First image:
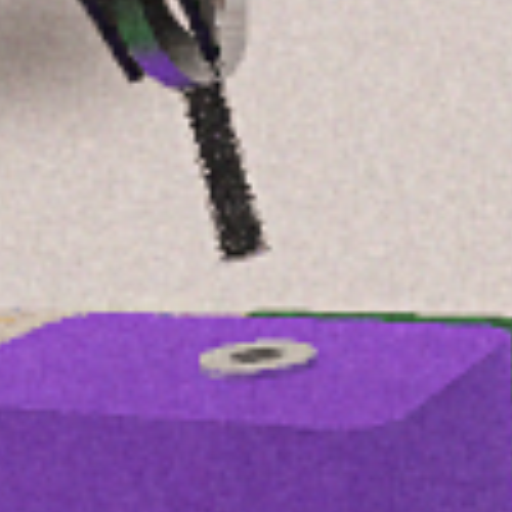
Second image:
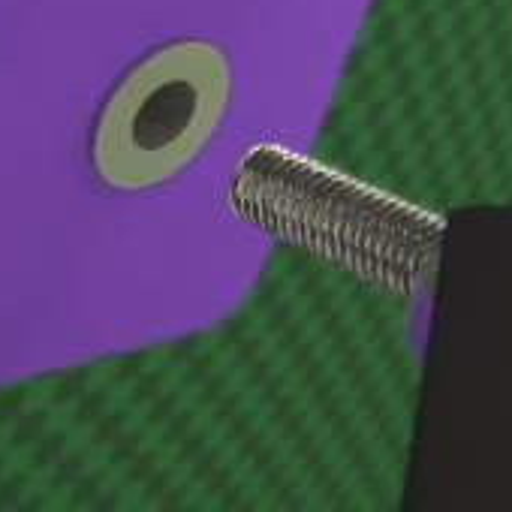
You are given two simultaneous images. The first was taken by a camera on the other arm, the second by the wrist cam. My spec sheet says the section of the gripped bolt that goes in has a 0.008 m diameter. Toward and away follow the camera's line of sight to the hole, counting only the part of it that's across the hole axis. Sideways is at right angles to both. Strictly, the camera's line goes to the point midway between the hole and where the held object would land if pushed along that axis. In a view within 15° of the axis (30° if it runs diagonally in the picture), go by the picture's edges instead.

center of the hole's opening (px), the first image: [257, 355]
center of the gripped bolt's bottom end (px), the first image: [244, 256]
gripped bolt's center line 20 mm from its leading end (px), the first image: [210, 120]
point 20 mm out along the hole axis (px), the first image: [247, 218]
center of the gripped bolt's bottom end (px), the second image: [255, 179]
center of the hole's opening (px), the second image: [164, 115]
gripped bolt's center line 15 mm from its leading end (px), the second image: [366, 231]
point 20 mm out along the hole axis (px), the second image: [291, 213]
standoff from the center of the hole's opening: 14.5 mm
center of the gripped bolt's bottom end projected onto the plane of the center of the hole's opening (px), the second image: [165, 109]
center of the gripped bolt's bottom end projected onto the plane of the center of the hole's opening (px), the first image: [252, 355]
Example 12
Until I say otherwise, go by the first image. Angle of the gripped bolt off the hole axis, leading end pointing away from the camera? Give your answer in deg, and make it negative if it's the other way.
-4
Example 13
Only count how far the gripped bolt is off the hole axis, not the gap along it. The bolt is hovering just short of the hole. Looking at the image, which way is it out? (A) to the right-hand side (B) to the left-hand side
B
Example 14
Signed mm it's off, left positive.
0.7 mm
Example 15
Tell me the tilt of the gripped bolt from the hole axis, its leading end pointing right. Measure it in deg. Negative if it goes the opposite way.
10
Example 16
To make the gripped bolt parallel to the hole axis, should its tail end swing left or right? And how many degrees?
right, 10 deg
